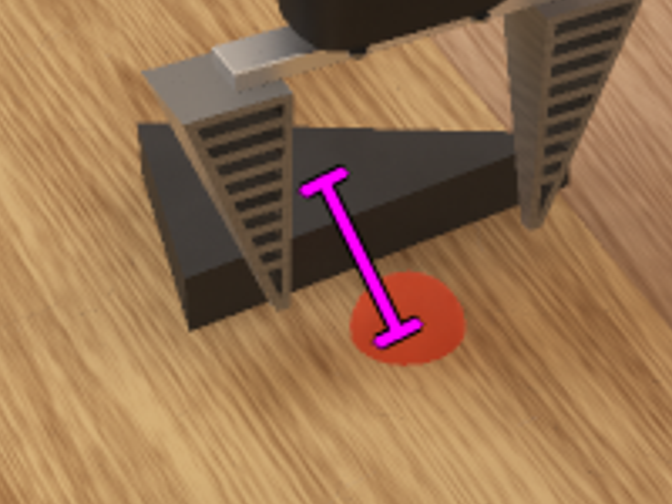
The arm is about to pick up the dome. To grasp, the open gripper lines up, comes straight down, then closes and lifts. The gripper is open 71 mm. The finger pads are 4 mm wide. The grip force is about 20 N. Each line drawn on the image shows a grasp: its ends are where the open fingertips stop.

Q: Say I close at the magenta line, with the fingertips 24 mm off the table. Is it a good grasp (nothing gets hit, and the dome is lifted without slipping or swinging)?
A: No
